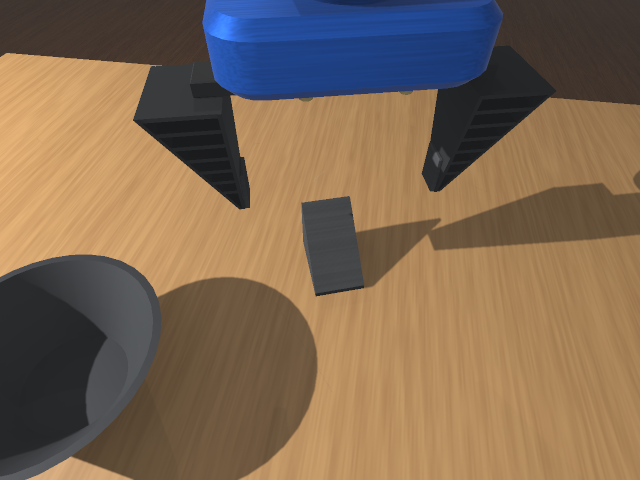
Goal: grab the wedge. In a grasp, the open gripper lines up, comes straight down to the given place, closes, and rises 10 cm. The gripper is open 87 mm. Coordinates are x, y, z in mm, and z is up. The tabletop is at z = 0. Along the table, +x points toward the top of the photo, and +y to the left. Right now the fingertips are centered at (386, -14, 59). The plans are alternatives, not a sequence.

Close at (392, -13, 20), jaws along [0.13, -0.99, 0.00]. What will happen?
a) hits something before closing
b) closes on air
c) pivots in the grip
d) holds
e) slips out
d

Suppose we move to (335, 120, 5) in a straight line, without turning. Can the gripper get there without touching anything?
No.

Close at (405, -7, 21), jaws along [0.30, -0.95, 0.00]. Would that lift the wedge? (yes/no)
yes

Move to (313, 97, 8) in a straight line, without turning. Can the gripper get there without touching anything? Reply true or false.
false
